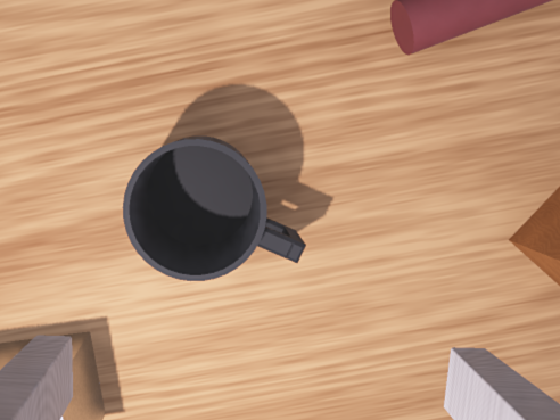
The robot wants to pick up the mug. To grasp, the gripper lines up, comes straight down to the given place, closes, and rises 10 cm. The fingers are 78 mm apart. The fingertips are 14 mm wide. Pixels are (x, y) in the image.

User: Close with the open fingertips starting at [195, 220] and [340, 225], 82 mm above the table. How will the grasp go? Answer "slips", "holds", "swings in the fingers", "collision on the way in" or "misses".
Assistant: misses
